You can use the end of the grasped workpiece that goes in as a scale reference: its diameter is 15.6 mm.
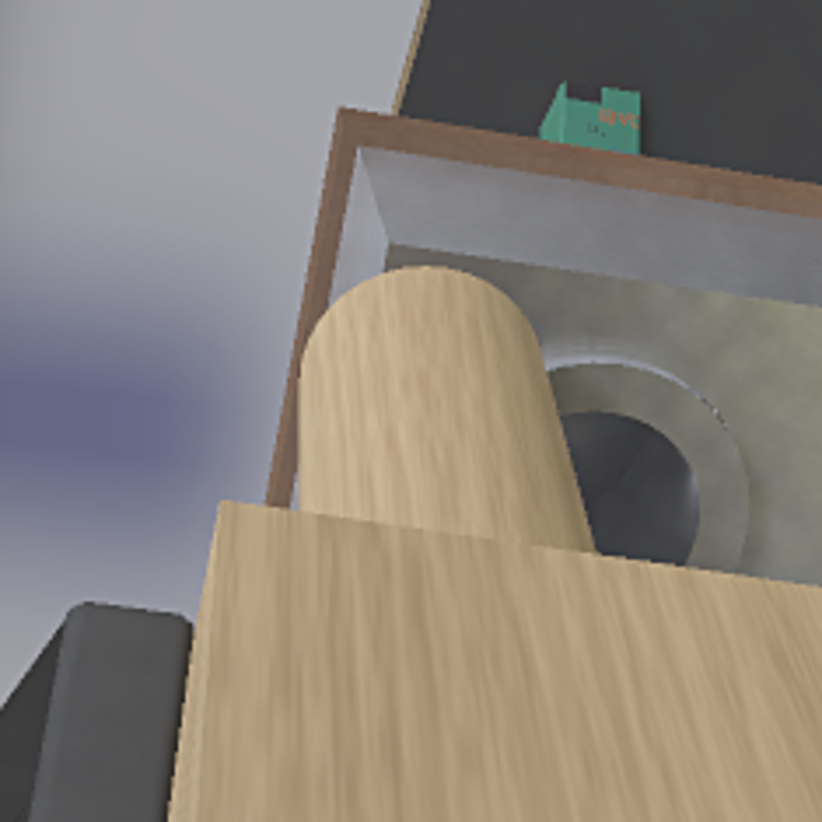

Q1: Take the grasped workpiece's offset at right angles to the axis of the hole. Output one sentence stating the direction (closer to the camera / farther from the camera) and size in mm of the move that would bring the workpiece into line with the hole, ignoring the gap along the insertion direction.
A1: Move it 15.0 mm farther from the camera.
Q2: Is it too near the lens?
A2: Yes
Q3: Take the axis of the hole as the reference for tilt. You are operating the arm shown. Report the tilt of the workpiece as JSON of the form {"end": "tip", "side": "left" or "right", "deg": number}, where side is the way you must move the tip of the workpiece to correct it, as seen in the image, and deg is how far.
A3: {"end": "tip", "side": "left", "deg": 3}
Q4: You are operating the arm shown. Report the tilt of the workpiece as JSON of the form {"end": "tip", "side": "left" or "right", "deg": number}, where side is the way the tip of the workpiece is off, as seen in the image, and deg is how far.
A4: {"end": "tip", "side": "right", "deg": 3}
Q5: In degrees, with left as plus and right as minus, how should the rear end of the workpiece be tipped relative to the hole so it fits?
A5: -3°
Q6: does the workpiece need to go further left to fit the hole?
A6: no
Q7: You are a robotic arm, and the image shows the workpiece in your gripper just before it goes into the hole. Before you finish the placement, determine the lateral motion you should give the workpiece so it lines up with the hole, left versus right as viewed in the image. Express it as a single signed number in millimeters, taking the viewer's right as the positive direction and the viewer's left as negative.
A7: +7.0 mm
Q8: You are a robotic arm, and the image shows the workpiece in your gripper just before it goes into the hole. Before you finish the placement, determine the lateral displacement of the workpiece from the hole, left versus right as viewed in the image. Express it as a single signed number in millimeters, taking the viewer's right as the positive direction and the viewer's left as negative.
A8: -7.0 mm
